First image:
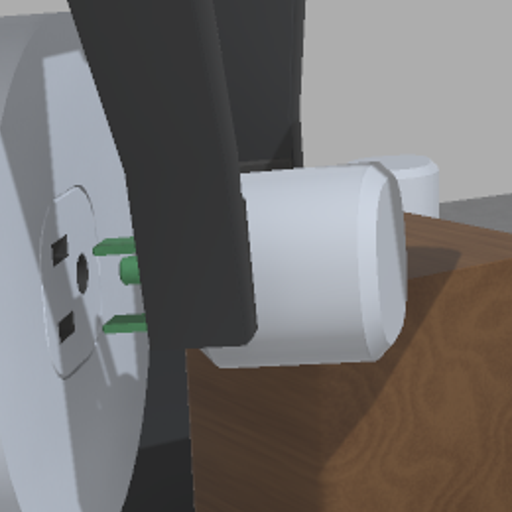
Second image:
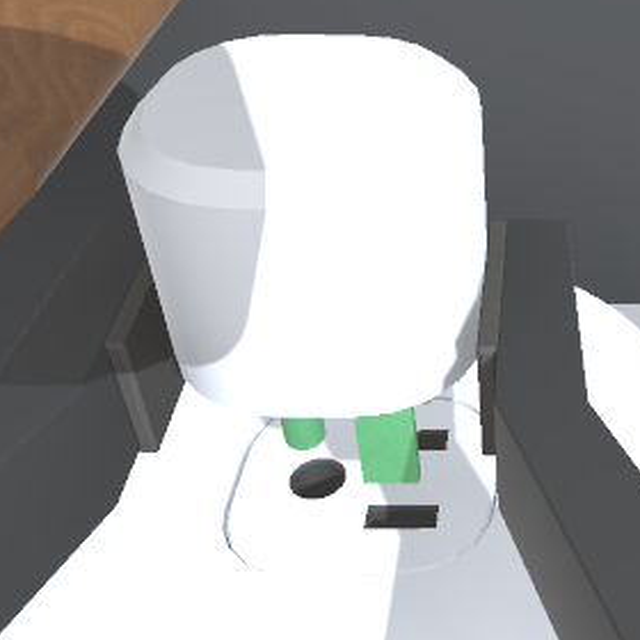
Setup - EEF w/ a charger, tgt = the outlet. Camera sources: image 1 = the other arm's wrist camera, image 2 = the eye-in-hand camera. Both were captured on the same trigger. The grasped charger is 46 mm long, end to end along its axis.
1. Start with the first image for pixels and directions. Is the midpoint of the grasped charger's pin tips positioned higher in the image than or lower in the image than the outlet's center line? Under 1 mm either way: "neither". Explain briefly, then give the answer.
Tip at x=112, y=279, outlet at x=72, y=281
Gap along the axis ≈ 6.8 mm
Pushed straight in, it lands at x=72, y=280
Its miss has a component of 1.8 px toward the top of the picture
Scale that way ≈ 6.1 px/mm
Offset = 1.8 / 6.1 = 0.3 mm
Answer: neither
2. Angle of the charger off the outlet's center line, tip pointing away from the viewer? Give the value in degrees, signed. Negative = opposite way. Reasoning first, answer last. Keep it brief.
If it were straight, the charger would be seen about 74° from end-on
It's seen about 72° from end-on
Its rear end leans 74 - 72 = 2° toward the viewer, so its tip points away from the viewer
Answer: 2
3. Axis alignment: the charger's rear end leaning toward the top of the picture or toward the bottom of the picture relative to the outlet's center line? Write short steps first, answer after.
Tip at x=112, y=279
30 mm back along its center line: x=290, y=266
If it were straight, that would be at x=292, y=275
The difference has a component of 8.7 px toward the top of the picture
At about 6.38 px/mm, that's 8.7 / 6.38 = 1.4 mm
Its rear end leans asin(1.4 / 30) = 3° that way, so its tip points toward the bottom of the picture
Answer: up
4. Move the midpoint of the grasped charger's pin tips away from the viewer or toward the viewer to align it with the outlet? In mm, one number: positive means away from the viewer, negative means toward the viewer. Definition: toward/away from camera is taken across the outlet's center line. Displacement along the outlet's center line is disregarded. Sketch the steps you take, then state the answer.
The first image: tip at x=112, y=279, outlet at x=72, y=281
The second image: tip at x=355, y=438, outlet at x=366, y=477
Let g be the gap along the axis, d the offset away from the first image's camera, and s the offset downward in the first image
s ≈ -0.3 mm
In the first image it looks 6.6 mm out along the axis: 0.95 g + 0.3 d = 6.6
In the second image it looks -0.4 mm across the axis (right is positive): -0.88 d + 0.47 s = -0.4
Solving: g = 6.9 mm, d = 0.3 mm
Answer: -0.3
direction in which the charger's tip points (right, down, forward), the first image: [-0.93, 0.00, 0.36]
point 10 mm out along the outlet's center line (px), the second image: x=355, y=417
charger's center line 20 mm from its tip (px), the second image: x=336, y=310
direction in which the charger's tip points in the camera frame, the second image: [-0.03, 0.78, 0.63]
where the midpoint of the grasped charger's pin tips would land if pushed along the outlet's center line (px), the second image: x=363, y=479
